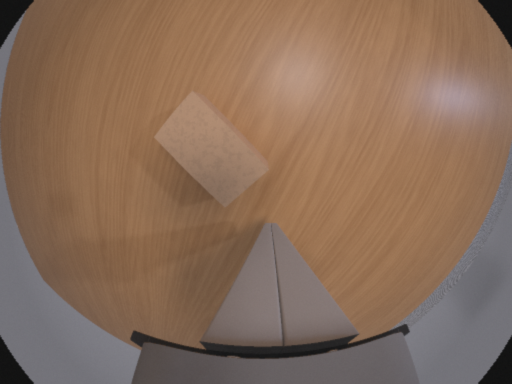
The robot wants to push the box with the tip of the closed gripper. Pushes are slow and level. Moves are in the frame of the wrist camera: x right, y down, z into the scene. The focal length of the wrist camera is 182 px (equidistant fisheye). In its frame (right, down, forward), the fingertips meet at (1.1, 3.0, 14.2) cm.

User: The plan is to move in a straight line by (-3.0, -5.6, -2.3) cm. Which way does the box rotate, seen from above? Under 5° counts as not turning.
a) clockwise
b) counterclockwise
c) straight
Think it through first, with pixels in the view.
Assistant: The push goes from (270, 230) to (227, 153).
In the view, it goes mostly up.
The center of mass is at (212, 148).
The push's line passes right of the center of mass.
Pushing up, right of the center of mass, turns it counterclockwise.
Answer: b

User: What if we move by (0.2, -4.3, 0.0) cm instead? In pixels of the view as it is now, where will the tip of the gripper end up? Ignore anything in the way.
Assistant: (272, 175)

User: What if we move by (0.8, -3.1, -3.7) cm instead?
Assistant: (289, 190)
